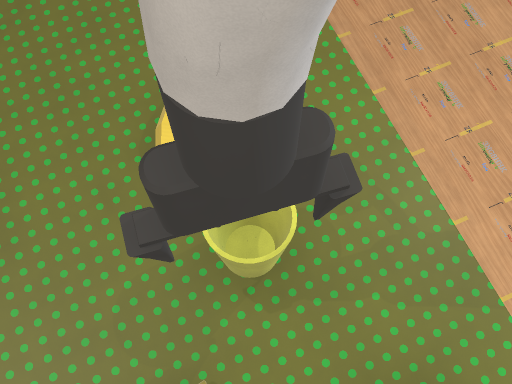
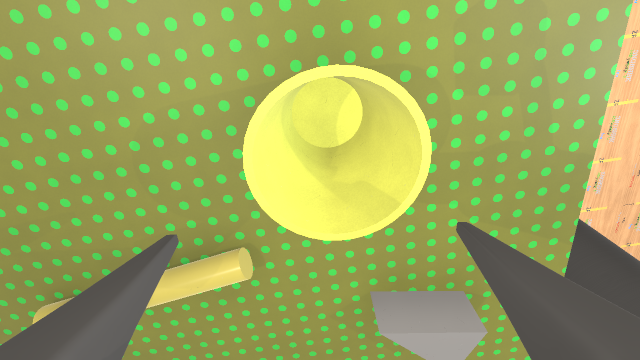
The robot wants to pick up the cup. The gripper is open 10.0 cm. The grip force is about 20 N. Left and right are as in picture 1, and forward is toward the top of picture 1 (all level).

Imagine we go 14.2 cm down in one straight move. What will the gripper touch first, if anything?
The cup
